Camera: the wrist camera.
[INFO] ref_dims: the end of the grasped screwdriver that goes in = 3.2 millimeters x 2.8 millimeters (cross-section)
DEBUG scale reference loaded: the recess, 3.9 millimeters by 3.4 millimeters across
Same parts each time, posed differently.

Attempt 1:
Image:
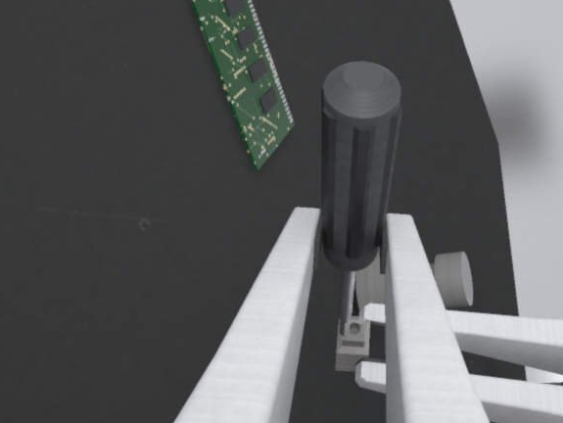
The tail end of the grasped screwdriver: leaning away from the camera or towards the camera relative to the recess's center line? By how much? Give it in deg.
0°

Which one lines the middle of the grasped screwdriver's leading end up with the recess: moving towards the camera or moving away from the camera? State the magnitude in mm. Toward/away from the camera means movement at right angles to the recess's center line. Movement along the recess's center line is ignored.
4.4 mm away

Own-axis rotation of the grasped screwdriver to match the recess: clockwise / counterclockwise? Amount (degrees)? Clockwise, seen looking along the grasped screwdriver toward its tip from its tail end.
0°

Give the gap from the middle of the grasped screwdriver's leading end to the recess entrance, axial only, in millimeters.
8.7

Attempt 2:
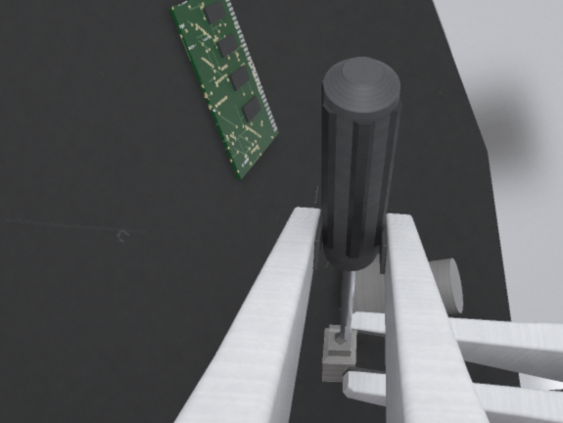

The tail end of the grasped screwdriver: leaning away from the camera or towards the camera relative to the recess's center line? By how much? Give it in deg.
0°

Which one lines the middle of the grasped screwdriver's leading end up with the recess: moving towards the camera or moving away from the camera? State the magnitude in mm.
2.1 mm away

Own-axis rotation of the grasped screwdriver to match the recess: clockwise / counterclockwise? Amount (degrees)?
1° counterclockwise

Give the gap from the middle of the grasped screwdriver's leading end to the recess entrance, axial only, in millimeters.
7.4

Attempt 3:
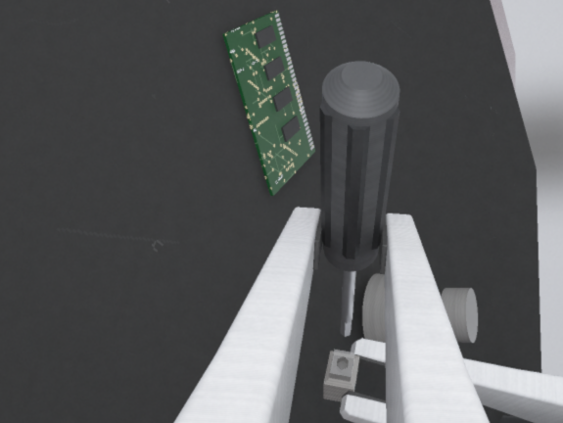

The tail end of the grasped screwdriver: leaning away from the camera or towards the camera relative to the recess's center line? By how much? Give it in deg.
0°

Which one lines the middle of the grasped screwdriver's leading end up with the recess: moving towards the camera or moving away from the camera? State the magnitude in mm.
0.1 mm towards

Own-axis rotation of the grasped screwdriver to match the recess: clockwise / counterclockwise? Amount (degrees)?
0°

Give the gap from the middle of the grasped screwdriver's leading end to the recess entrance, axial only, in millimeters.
25.9

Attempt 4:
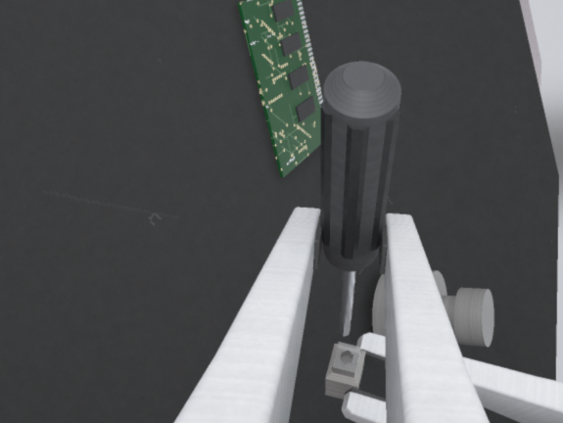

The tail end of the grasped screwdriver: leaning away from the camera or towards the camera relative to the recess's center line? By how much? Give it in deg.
0°

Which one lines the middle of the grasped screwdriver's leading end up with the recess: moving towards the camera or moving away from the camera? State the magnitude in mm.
3.7 mm towards

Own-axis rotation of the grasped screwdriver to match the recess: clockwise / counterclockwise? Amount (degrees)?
0°

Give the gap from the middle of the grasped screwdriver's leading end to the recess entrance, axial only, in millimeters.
9.7

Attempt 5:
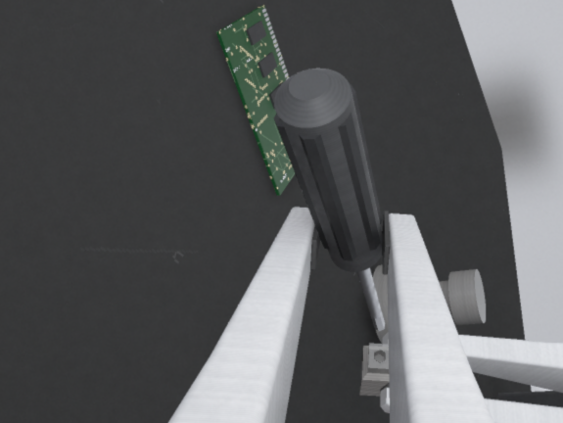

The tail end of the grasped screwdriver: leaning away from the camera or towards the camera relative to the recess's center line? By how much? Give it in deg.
4° towards

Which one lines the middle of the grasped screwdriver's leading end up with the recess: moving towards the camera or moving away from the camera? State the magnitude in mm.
1.1 mm towards

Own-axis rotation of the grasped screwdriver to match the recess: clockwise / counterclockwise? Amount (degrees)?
10° counterclockwise

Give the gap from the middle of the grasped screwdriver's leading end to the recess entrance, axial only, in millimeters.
20.2

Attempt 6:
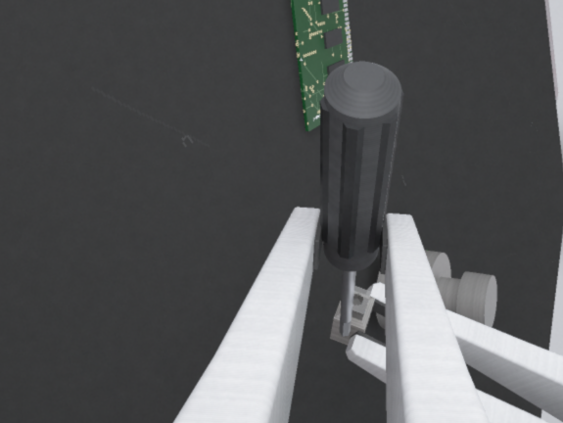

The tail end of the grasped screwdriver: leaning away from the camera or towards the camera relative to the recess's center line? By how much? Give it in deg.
1° towards

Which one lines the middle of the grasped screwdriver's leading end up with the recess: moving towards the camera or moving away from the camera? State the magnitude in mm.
10.3 mm away

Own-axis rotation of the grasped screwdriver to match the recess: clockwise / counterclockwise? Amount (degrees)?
2° counterclockwise

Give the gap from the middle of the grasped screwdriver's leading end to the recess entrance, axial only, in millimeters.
0.2

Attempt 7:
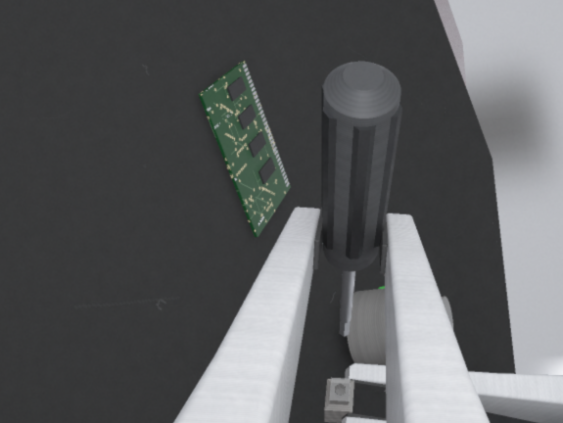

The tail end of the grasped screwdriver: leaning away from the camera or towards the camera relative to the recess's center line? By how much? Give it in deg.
0°

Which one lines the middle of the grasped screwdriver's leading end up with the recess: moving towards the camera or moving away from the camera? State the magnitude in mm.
0.0 mm

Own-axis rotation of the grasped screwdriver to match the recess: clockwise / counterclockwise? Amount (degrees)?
0°

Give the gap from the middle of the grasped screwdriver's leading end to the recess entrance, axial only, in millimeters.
53.6

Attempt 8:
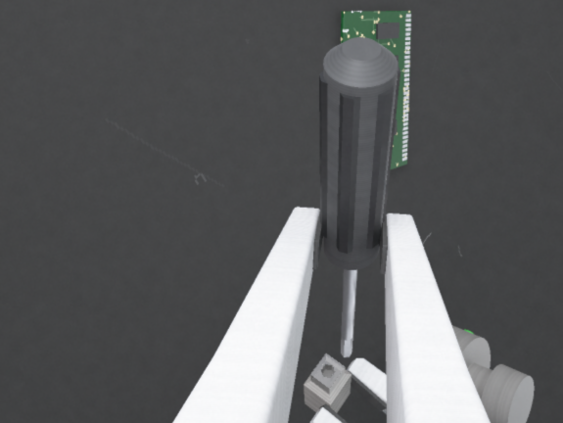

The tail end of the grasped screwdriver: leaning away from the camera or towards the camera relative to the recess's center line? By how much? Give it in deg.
3° away

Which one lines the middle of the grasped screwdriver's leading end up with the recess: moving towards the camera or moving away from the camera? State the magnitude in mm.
0.7 mm towards

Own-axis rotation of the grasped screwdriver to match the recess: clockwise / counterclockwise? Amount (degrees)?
11° clockwise

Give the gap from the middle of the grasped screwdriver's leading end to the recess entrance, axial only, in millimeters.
11.3
